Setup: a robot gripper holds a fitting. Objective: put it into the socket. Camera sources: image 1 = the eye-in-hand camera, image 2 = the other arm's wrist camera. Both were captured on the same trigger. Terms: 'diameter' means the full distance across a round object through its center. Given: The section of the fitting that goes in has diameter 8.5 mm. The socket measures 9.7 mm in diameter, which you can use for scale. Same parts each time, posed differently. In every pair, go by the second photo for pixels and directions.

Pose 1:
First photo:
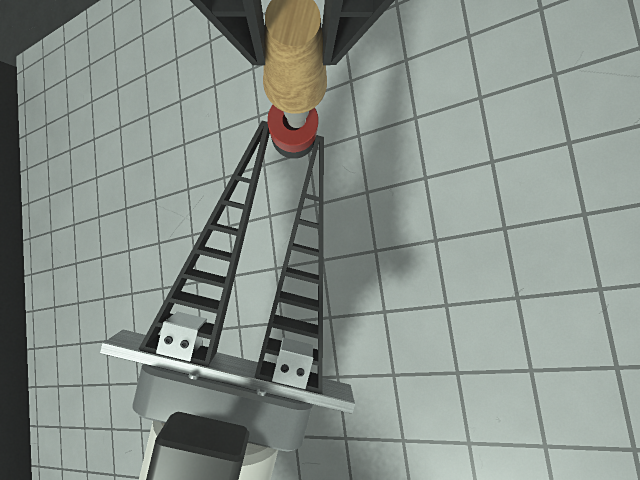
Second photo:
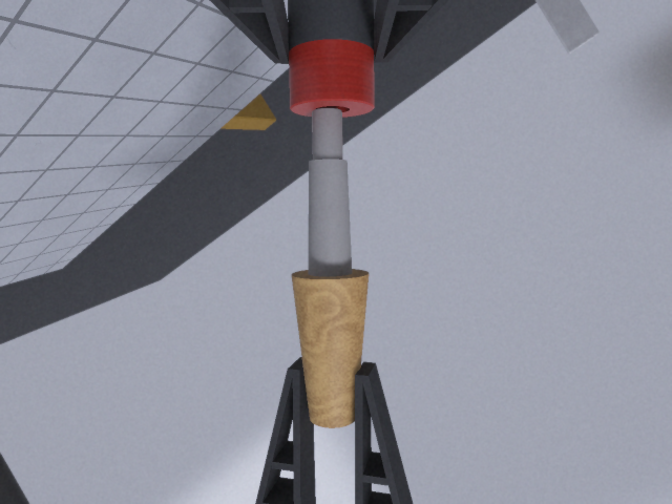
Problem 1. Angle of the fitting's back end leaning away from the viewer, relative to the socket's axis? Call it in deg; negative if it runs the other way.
0
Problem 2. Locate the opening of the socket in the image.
(332, 109)
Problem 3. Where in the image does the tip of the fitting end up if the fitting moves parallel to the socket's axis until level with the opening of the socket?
(326, 110)
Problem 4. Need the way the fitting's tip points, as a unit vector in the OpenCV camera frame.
[-0.02, -1.00, -0.10]

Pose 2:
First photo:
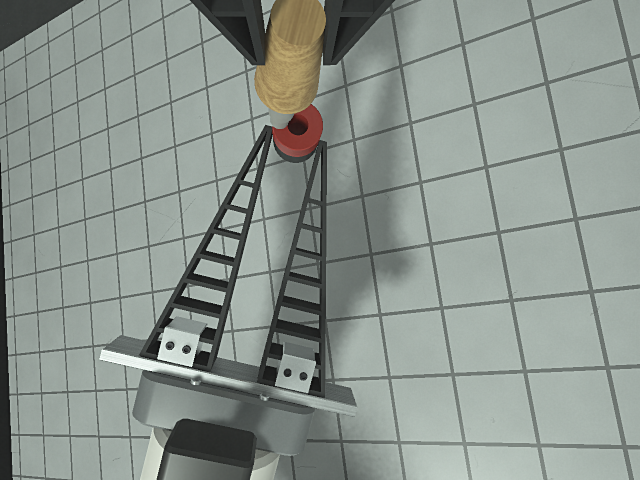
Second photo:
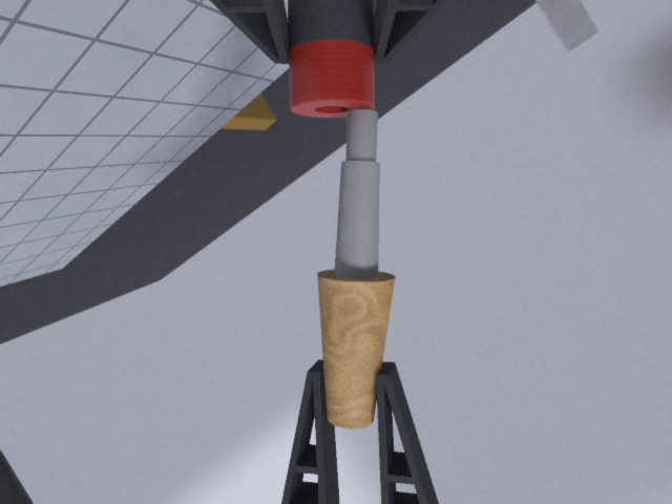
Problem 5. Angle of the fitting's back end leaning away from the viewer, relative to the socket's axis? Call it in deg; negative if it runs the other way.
+1
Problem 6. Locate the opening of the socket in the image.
(332, 109)
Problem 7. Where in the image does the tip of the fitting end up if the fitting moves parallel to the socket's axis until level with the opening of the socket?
(362, 109)
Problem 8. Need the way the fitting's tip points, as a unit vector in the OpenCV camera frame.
[0.04, -0.99, -0.12]
